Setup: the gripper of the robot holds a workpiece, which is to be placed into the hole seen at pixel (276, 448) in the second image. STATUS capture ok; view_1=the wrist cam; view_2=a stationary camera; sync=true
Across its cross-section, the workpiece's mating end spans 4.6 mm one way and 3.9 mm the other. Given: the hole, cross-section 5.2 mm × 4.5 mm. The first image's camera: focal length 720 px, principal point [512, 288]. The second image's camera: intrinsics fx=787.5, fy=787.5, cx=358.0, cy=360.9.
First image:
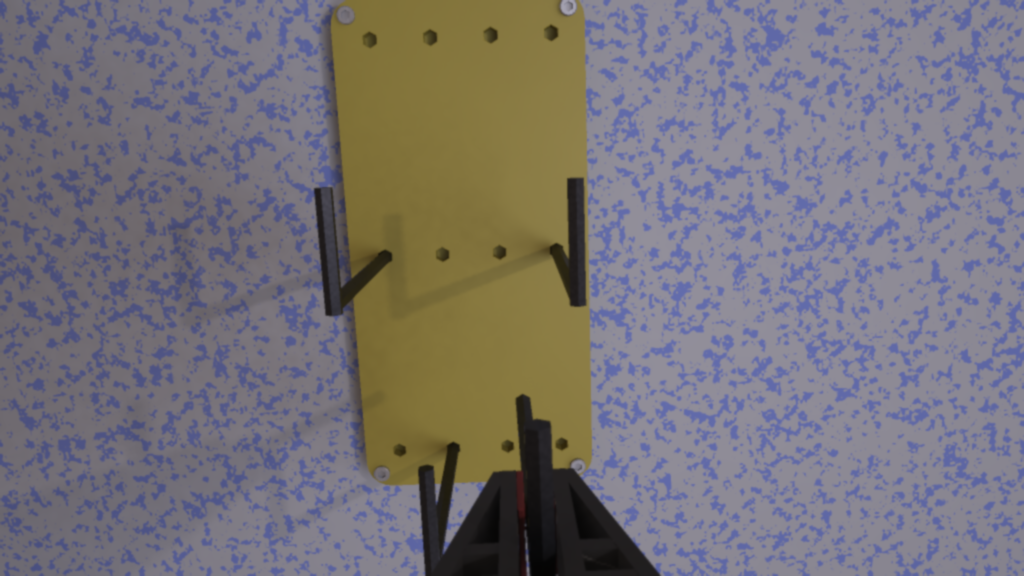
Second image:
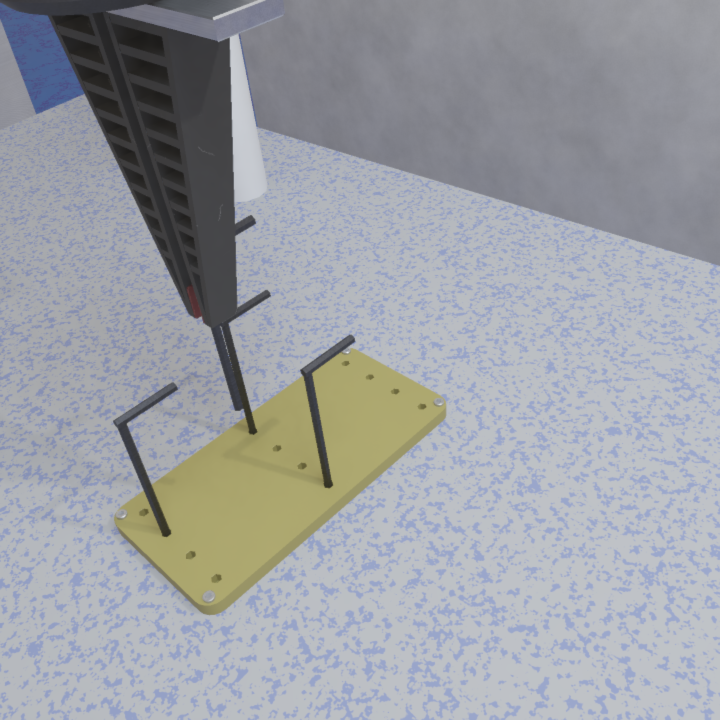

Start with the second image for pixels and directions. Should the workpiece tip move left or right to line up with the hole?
Right

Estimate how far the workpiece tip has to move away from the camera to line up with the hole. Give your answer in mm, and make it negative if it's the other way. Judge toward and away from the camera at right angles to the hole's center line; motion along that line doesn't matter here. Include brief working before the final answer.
Tip at [238, 408], hole at [276, 448]
Gap along the axis ≈ 68.5 mm
Pushed straight in, it lands at [265, 506]
Its miss has a component of 53.1 px towards the camera
Scale that way ≈ 1.41 px/mm
Offset = 53.1 / 1.41 = 37.7 mm
Final answer: 37.7
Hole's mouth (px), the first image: [442, 254]
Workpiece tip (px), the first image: [522, 401]
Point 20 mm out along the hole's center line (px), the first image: [437, 264]
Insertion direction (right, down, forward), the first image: [-0.01, -0.20, 0.98]
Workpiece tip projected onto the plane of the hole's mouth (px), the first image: [518, 334]
